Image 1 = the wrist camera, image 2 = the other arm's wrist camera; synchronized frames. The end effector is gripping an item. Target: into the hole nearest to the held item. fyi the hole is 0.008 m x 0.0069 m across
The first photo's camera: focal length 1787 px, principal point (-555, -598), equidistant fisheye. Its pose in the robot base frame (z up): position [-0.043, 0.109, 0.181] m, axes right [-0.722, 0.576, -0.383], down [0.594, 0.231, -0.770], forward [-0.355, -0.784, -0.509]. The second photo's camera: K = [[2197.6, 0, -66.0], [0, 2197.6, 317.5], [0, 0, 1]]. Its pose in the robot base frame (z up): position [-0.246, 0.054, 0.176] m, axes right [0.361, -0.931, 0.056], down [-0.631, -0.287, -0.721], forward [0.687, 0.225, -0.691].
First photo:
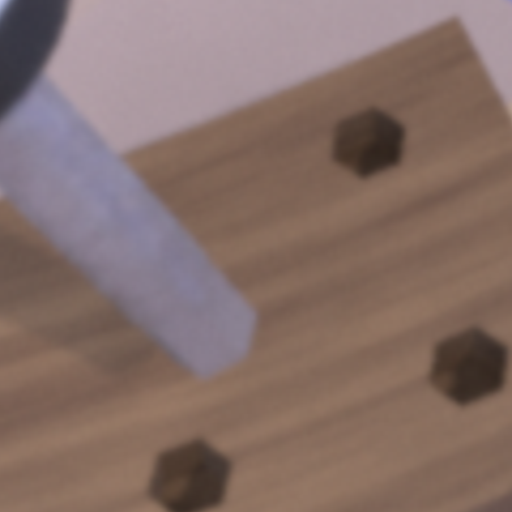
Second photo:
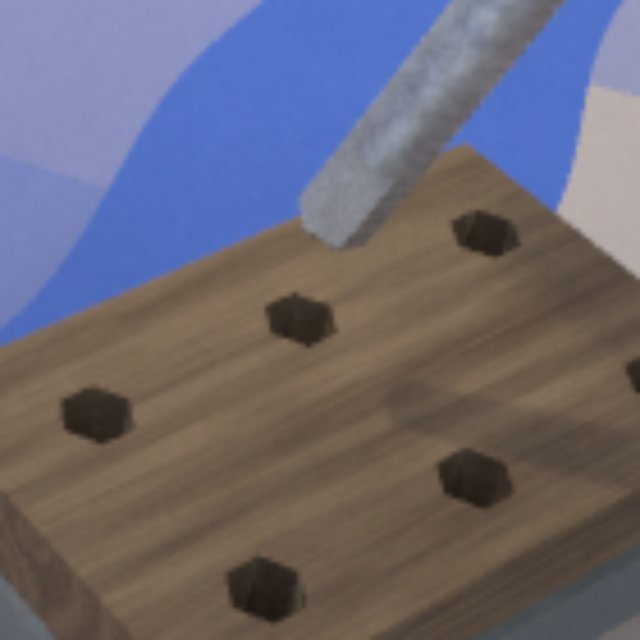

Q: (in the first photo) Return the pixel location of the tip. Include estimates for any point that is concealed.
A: (217, 339)

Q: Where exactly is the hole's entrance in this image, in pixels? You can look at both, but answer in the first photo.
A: (189, 478)

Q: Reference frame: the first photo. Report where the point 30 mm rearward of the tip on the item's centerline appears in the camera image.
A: (44, 156)

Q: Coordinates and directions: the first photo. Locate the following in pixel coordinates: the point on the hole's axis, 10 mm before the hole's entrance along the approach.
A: (183, 442)

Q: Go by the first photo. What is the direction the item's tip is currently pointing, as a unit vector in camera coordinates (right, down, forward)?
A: [0.65, 0.72, 0.24]

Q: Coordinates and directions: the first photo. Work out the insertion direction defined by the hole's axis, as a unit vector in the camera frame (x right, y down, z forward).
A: [0.38, 0.77, 0.51]

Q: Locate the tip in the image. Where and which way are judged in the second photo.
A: (328, 226)

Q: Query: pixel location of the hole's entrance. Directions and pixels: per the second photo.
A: (301, 319)

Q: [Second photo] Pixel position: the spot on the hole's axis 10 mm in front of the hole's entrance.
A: (318, 247)

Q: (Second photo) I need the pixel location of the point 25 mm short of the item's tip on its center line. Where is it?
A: (482, 33)

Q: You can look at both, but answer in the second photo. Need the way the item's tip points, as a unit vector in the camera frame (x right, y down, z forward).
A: [-0.42, 0.64, 0.64]

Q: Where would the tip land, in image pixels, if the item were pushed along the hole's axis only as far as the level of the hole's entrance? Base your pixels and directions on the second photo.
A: (295, 363)

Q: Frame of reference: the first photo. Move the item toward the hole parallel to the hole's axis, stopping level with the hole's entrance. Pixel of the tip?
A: (226, 415)

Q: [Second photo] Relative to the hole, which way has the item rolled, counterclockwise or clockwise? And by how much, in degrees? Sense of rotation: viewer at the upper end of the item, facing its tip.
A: 0°

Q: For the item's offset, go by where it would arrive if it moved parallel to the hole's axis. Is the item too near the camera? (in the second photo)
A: Yes

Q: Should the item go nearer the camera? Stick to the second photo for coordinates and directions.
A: No

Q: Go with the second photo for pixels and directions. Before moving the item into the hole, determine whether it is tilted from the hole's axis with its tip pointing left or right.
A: left

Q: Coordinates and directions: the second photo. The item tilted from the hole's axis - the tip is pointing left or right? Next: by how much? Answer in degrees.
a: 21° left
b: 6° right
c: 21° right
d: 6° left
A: a

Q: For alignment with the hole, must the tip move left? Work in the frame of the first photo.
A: yes

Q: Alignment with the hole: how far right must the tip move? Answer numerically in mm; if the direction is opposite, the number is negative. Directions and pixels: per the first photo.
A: -3.9
